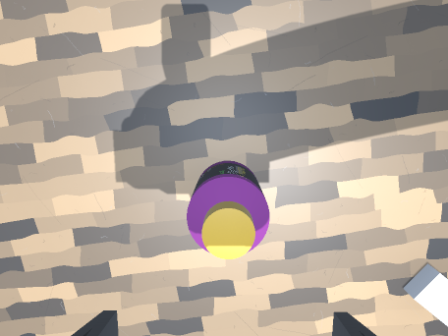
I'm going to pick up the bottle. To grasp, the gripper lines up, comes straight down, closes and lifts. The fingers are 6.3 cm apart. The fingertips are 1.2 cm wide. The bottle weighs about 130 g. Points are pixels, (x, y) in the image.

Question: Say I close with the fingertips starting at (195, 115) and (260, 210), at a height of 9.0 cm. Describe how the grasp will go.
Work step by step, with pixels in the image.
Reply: Way in: a finger hits the bottle at (253, 226).
Answer: A finger hits the bottle on the way in.
